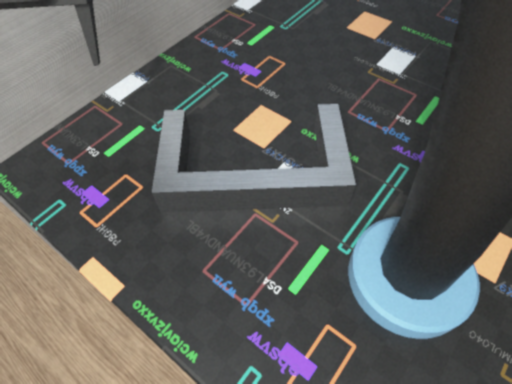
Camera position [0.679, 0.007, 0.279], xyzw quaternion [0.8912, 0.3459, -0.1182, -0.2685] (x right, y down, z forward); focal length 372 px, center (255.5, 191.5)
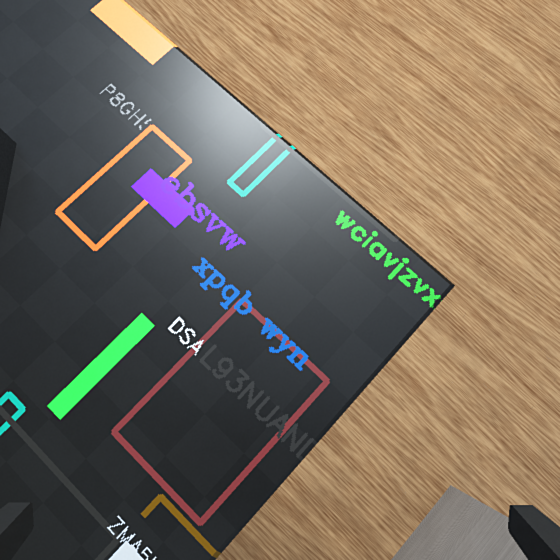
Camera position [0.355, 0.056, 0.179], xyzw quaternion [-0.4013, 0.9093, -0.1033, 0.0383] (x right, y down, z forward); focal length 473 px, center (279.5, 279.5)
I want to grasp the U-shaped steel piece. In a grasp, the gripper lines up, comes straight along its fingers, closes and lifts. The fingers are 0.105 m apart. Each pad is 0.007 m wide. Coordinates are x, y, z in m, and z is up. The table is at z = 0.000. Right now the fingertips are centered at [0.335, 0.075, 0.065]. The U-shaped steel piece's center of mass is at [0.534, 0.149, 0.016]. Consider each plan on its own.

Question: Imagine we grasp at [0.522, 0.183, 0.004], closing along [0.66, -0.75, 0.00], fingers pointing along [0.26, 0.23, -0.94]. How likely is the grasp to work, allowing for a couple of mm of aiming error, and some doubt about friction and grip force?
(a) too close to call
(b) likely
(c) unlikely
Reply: c

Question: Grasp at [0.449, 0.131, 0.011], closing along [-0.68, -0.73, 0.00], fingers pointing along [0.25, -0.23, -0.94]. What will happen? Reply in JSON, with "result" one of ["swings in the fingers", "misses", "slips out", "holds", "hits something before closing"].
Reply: {"result": "swings in the fingers"}
